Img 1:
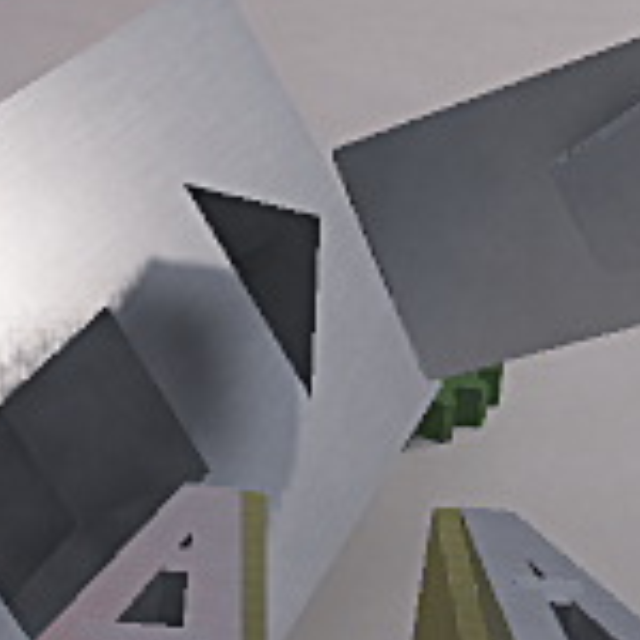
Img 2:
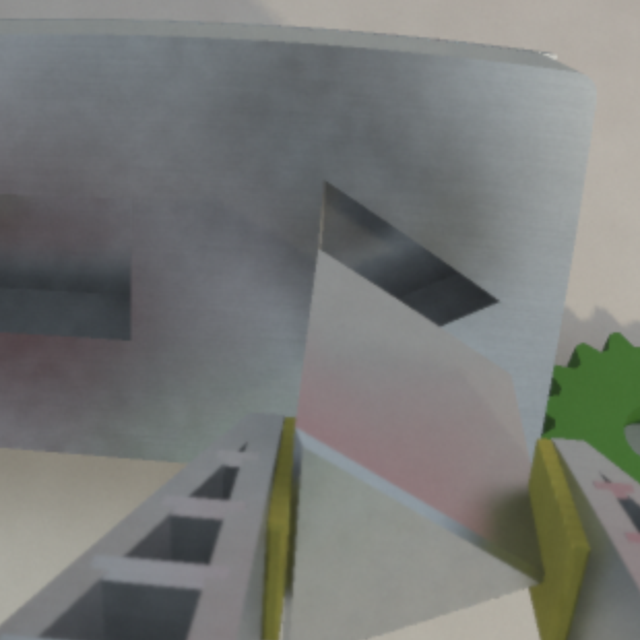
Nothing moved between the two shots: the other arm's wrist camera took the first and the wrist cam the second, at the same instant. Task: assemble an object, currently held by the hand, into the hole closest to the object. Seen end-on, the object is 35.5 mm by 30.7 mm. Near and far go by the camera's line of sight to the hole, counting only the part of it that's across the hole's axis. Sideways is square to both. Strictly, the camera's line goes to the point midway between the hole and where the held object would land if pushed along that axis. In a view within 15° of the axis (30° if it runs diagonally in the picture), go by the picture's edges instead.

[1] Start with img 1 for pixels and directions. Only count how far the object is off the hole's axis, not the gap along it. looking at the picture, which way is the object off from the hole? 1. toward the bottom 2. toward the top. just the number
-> 1
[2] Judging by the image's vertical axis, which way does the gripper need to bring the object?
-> Up
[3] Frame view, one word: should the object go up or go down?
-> up
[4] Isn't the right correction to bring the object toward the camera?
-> Yes
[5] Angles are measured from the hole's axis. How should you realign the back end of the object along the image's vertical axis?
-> Tilt it up
